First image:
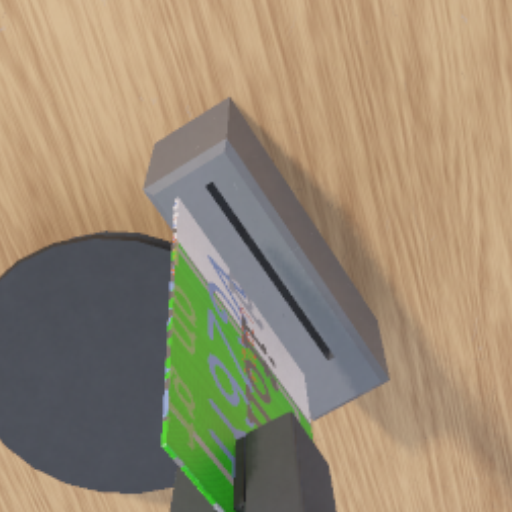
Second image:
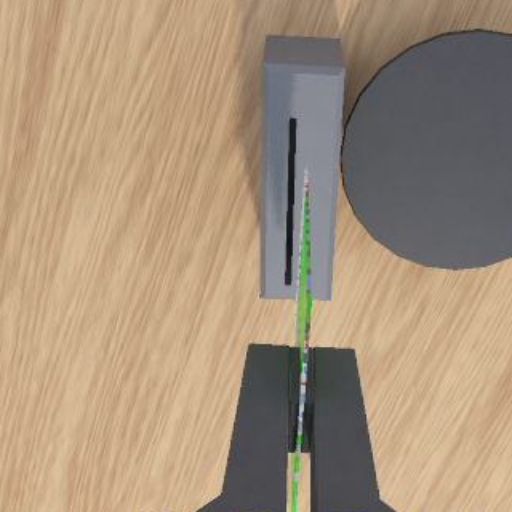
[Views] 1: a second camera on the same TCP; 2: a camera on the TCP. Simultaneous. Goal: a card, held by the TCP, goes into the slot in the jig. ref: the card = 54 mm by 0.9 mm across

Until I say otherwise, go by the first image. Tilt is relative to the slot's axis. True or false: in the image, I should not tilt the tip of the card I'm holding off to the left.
True

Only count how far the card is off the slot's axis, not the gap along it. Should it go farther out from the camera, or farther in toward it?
Farther out from the camera, 4.7 mm.

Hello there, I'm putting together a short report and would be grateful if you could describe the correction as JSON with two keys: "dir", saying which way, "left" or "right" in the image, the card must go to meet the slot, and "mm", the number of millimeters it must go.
{"dir": "right", "mm": 6.9}

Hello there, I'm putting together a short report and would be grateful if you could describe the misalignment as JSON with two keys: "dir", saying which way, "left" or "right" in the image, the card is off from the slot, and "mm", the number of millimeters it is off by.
{"dir": "left", "mm": 6.9}

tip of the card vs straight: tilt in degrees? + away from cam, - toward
-3.6°

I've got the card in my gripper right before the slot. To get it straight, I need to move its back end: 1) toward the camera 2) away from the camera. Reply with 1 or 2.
1

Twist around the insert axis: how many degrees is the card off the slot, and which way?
1.7°, clockwise

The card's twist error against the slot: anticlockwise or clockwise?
The twist error is clockwise.

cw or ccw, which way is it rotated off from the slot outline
cw
